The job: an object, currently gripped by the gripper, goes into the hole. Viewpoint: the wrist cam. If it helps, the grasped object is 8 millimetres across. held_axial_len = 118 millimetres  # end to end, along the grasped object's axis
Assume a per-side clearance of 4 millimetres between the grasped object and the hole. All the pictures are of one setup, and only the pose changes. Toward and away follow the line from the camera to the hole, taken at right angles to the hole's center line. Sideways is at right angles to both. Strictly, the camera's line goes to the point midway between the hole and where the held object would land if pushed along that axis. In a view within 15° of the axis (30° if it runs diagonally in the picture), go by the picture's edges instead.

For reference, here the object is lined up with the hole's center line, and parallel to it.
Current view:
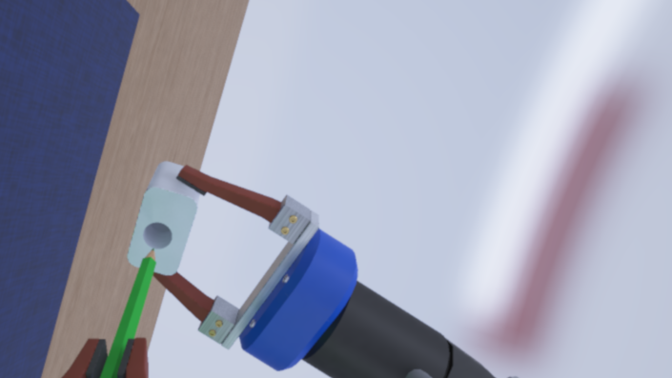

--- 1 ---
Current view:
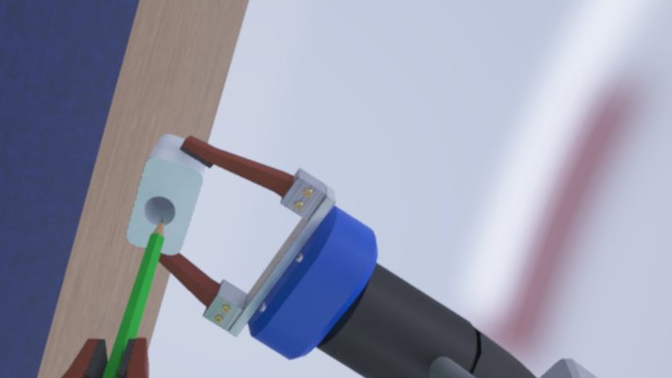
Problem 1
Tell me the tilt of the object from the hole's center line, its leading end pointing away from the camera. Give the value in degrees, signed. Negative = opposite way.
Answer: -12
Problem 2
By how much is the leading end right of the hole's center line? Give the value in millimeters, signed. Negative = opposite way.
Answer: 2.8
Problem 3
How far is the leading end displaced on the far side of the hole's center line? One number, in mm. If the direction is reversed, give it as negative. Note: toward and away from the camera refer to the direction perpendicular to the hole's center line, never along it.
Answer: 3.1
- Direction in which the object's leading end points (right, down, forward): [0.05, -0.53, 0.84]

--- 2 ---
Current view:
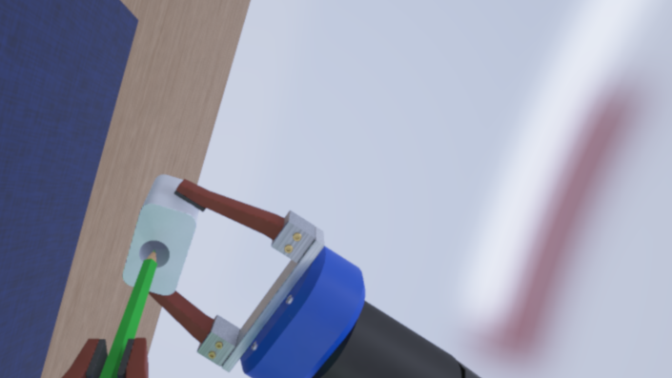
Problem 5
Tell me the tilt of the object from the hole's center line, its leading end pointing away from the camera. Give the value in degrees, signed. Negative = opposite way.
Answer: 0
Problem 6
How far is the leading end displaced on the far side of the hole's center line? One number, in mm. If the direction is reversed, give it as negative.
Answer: -2.3
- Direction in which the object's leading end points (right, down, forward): [0.00, -0.35, 0.94]

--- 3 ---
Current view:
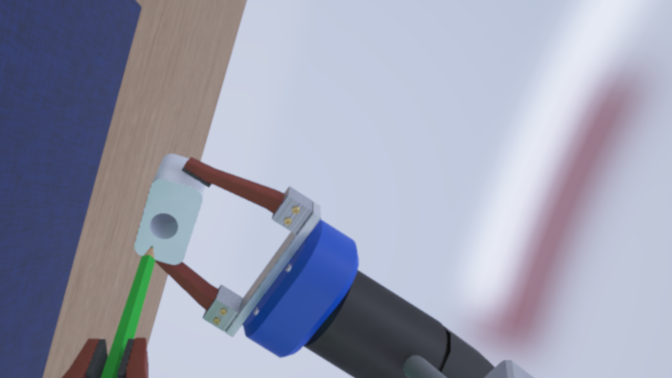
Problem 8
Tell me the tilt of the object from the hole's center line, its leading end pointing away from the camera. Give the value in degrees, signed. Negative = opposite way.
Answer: 0
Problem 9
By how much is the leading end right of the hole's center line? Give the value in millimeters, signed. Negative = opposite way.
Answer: -2.9
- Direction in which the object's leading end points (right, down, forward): [-0.01, -0.38, 0.92]
